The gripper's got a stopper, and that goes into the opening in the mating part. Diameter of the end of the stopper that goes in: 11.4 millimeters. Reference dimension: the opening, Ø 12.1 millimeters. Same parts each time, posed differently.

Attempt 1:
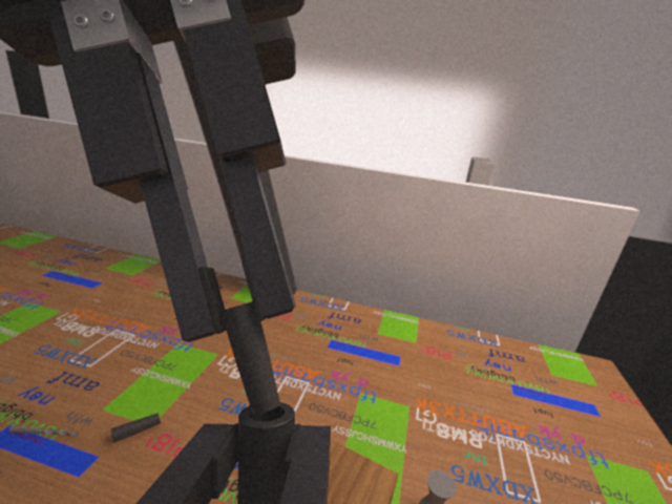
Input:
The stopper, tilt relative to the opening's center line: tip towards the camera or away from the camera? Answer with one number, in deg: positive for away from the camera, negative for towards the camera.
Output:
-8.5

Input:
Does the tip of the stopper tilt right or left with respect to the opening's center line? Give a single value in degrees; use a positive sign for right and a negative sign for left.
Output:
+16.1

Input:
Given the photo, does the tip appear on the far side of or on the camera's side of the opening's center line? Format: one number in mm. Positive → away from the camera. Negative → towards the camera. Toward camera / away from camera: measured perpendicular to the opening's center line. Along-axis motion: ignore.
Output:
-1.5
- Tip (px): (266, 407)
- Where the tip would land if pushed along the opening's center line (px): (266, 414)

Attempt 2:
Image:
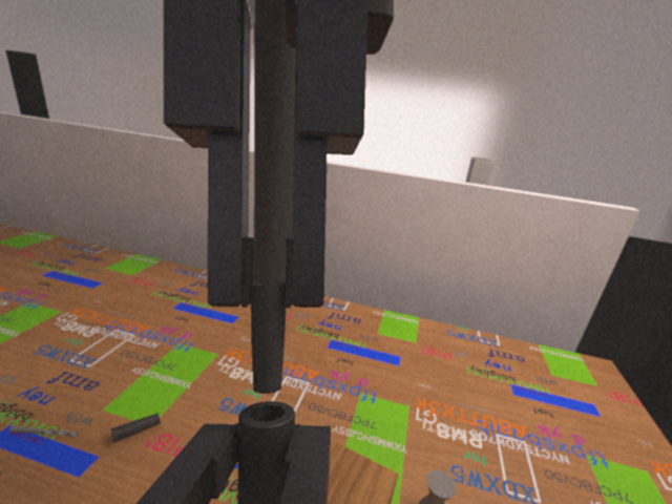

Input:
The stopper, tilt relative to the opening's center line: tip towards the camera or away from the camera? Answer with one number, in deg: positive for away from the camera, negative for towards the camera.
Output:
0.0

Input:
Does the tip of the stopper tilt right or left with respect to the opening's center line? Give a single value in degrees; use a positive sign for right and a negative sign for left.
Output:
0.0

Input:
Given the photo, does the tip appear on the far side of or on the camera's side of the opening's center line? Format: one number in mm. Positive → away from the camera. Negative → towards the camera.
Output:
0.0
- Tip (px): (267, 387)
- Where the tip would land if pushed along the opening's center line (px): (267, 412)

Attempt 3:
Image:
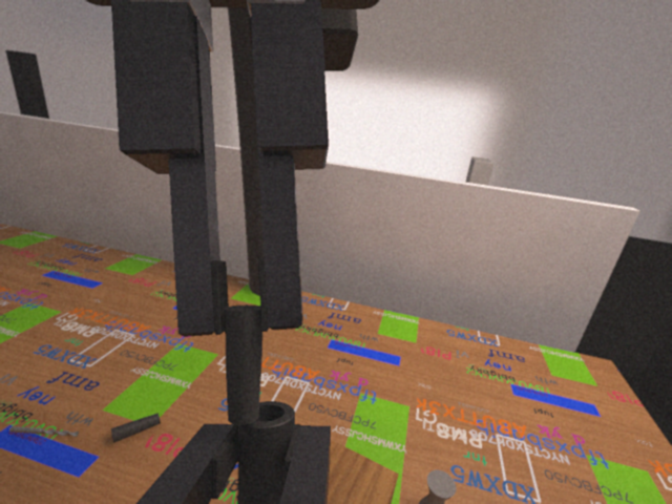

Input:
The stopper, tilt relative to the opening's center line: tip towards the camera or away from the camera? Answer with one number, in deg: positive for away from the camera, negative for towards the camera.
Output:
0.0

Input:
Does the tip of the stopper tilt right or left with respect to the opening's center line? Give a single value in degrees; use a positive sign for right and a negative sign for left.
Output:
0.0

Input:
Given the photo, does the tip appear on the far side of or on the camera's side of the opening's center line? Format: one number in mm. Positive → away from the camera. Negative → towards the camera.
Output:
-5.0
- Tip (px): (243, 417)
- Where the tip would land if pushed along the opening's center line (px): (243, 421)

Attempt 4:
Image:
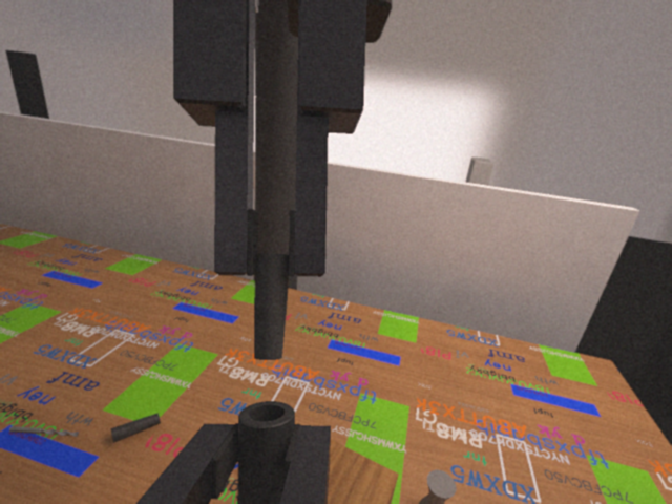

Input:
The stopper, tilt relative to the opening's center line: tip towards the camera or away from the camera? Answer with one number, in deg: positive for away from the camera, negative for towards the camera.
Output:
-7.7

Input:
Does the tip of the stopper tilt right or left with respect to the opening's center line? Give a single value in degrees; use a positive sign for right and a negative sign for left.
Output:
-2.0

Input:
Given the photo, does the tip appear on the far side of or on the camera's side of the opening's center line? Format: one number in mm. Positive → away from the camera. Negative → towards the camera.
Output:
+2.1
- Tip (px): (268, 357)
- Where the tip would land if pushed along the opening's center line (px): (267, 409)

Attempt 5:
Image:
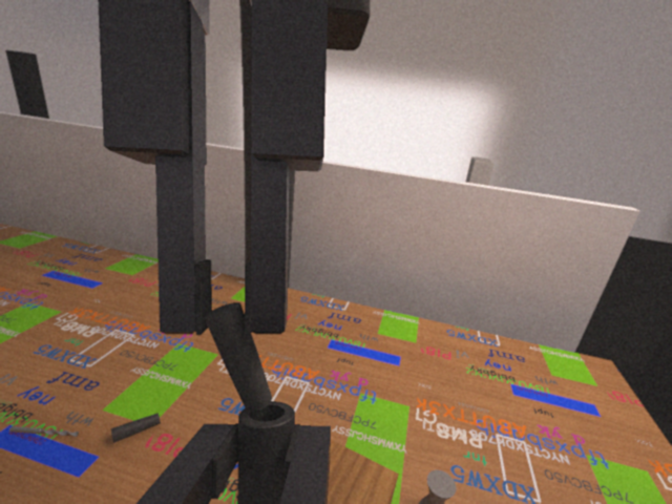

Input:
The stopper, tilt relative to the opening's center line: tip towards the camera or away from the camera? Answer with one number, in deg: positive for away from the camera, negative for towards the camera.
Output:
+8.3

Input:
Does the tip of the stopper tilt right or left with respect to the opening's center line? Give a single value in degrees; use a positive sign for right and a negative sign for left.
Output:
+19.1

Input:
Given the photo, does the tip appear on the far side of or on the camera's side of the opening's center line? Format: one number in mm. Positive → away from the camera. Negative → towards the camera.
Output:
+2.9
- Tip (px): (258, 402)
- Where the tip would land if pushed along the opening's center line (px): (258, 409)

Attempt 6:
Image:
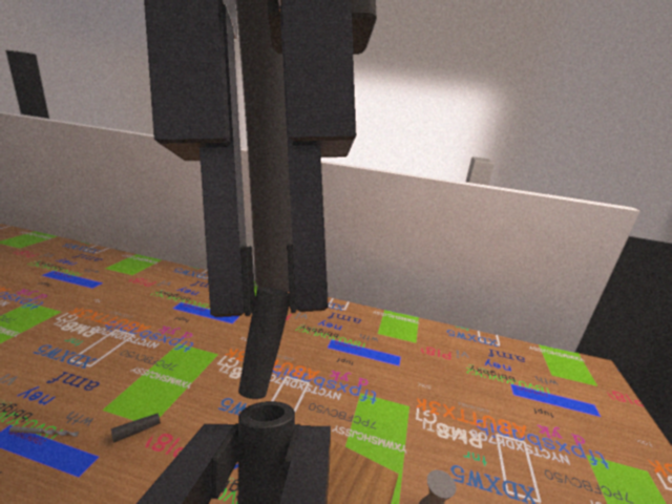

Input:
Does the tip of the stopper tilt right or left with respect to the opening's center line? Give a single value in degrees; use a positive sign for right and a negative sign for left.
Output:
-11.3

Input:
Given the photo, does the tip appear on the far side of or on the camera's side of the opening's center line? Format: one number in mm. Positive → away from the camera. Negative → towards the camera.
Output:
+1.6
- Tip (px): (252, 392)
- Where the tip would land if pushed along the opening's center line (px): (252, 411)

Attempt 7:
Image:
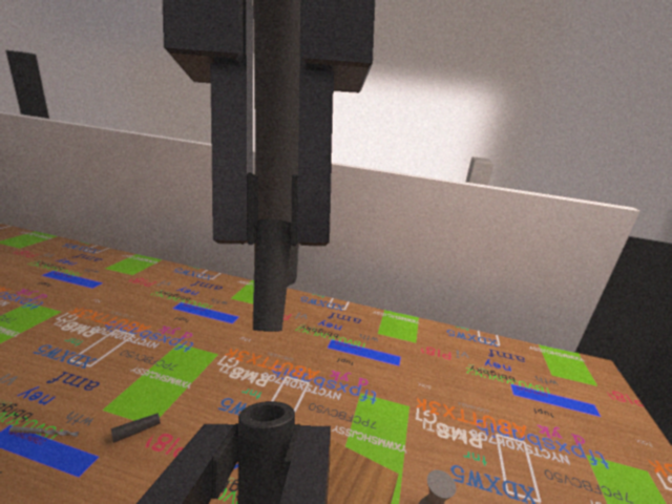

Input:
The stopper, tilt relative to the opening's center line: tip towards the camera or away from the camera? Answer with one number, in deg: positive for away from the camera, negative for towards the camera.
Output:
-8.7

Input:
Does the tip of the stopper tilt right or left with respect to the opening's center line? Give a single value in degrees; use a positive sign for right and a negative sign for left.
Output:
-3.3

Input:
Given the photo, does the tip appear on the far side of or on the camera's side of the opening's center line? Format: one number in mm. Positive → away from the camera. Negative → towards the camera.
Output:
-3.8
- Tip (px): (267, 330)
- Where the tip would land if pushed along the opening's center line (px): (266, 418)

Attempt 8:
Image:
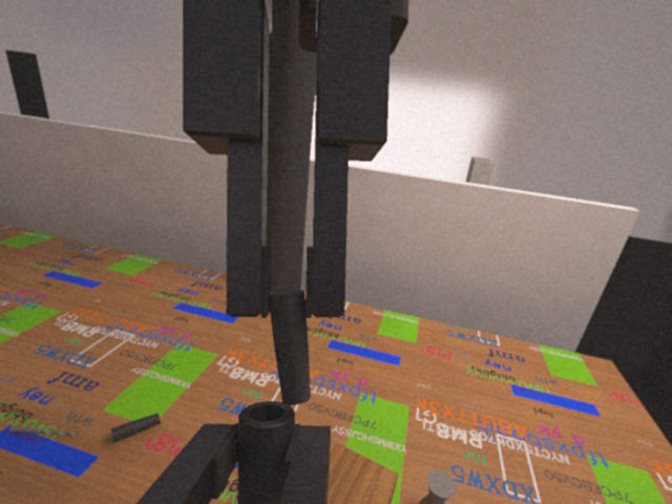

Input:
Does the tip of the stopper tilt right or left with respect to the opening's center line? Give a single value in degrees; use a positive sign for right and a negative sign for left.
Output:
+6.3

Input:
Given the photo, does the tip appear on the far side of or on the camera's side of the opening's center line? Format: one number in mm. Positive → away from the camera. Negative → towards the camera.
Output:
-3.8
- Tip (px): (296, 398)
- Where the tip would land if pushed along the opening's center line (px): (296, 416)
